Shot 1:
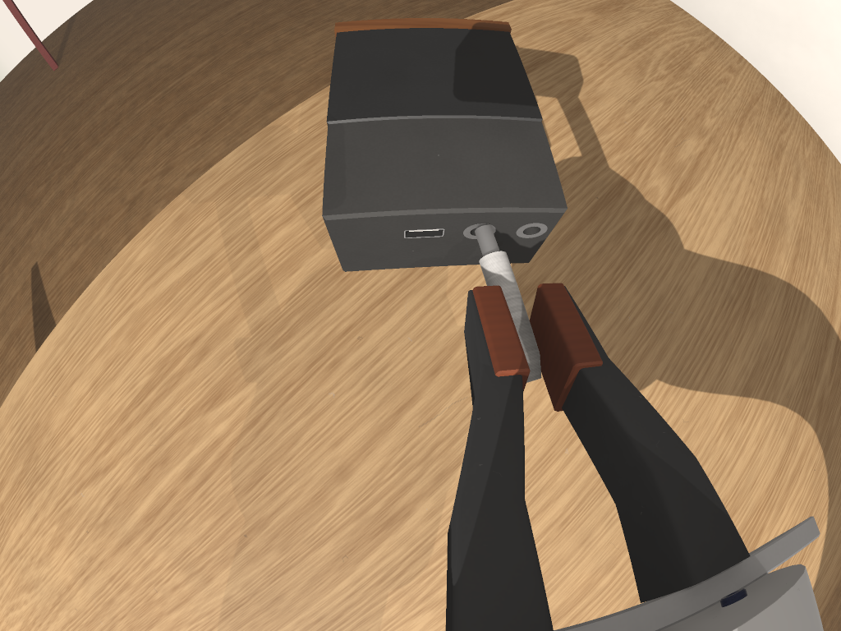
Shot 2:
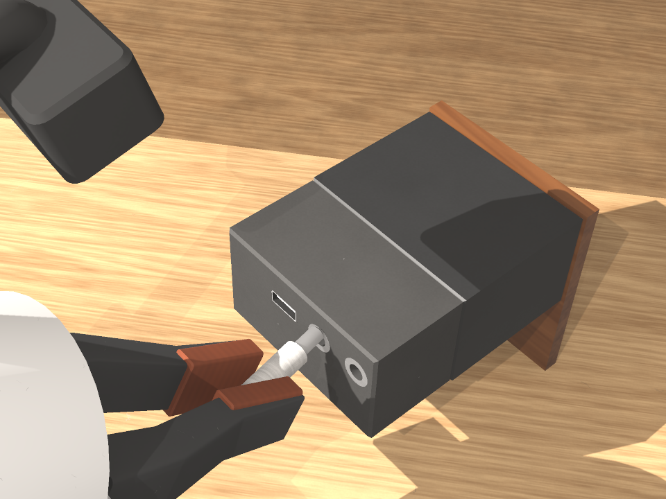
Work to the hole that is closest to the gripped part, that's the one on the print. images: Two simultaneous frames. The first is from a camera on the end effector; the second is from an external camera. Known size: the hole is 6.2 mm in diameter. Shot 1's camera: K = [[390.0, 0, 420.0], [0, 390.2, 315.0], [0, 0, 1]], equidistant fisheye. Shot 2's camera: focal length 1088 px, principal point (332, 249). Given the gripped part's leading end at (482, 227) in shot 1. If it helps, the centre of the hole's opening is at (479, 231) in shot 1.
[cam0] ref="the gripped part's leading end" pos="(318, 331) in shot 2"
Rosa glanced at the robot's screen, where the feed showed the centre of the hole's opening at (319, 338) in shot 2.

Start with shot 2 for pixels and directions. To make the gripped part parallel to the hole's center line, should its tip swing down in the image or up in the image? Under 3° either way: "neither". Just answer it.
down
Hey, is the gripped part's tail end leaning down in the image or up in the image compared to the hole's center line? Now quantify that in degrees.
down, 9°
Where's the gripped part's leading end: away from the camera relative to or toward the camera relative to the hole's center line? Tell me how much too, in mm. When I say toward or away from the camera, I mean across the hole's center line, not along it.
toward, 3 mm
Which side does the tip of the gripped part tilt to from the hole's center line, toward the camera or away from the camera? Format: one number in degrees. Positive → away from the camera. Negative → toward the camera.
5
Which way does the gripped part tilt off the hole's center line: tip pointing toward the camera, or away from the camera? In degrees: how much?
away, 5°
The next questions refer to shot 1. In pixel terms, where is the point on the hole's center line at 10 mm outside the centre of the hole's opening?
(483, 259)
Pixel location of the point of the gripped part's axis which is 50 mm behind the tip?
(531, 380)
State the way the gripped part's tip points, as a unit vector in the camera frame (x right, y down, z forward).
[-0.25, -0.93, 0.26]
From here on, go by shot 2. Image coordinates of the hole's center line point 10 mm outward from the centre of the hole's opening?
(295, 353)
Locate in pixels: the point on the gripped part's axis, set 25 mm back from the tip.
(268, 379)
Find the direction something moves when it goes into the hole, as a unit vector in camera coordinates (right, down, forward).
[0.75, -0.46, 0.47]
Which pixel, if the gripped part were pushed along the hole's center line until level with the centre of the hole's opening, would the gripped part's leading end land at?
(319, 330)
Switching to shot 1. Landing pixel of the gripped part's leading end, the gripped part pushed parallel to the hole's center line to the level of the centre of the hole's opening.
(481, 225)
